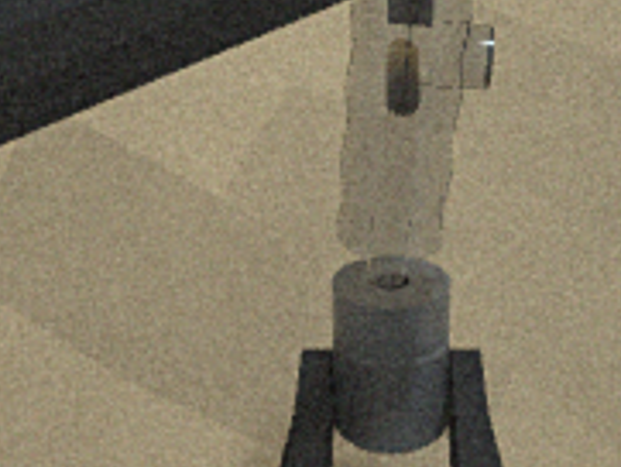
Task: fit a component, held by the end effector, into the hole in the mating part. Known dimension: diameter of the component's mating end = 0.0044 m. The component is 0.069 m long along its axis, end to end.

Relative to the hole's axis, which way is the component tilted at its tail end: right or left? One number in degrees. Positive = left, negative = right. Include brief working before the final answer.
Leading end at (385, 278)
30 mm back along its center line: (408, 43)
If it were straight, that would be at (385, 32)
The difference has a component of 23.0 px right
At about 9.19 px/mm, that's 23.0 / 9.19 = 2.5 mm
Its tail end leans asin(2.5 / 30) = 5° that way, so its leading end points left
=> -5

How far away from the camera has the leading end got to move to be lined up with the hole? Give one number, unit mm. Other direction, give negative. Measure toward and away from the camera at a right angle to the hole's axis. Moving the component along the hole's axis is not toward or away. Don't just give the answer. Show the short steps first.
Leading end at (385, 278), hole at (391, 281)
Gap along the axis ≈ 7.7 mm
Pushed straight in, it lands at (385, 334)
Its miss has a component of 53.2 px toward the camera
Scale that way ≈ 3.52 px/mm
Offset = 53.2 / 3.52 = 15.1 mm
=> 15.1

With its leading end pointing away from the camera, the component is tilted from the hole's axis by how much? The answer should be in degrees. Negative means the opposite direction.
6

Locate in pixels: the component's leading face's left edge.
(367, 277)

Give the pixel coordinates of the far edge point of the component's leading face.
(385, 269)

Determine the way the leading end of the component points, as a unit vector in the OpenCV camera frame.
[-0.08, 0.84, 0.54]

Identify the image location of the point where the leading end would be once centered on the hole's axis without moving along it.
(391, 228)
